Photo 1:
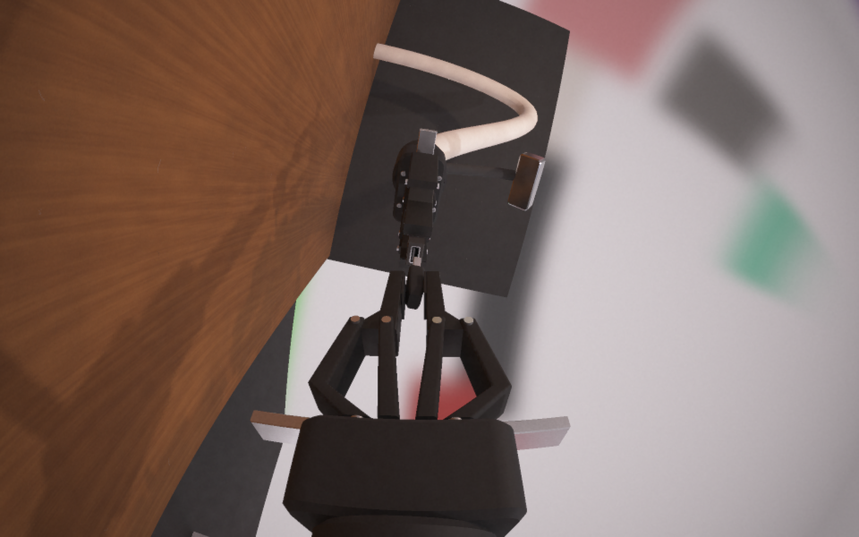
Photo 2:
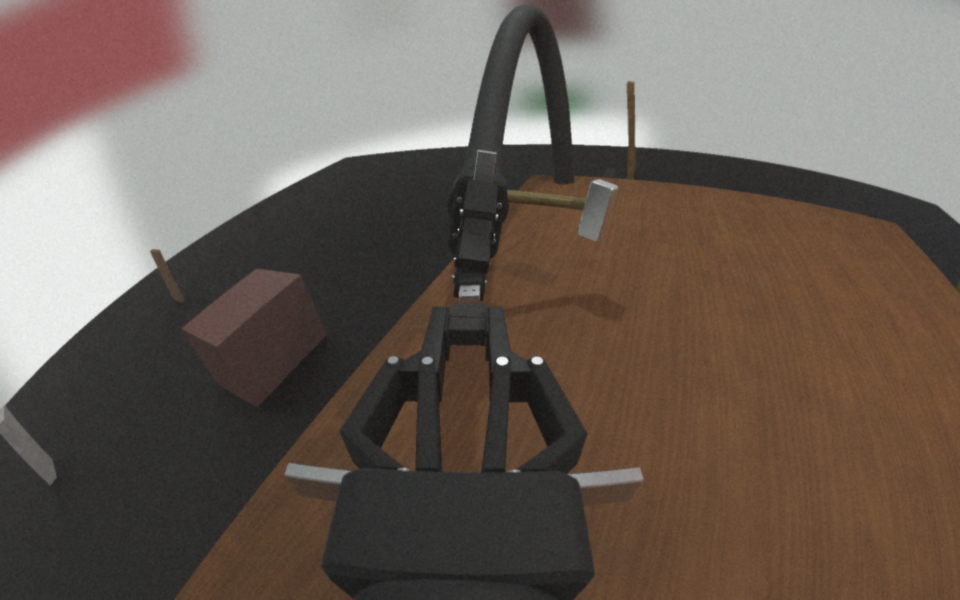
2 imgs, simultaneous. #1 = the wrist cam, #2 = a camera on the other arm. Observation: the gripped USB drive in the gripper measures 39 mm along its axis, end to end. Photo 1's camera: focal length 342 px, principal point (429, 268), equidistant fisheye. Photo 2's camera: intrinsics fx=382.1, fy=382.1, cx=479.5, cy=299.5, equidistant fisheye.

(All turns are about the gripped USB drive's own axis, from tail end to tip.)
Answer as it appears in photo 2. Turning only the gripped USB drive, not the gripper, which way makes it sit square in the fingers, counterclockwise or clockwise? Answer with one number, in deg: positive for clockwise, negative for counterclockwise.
12

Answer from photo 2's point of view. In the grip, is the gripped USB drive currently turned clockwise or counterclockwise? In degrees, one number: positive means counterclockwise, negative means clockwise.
12

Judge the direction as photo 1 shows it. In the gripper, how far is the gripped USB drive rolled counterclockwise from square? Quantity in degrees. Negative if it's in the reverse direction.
-12
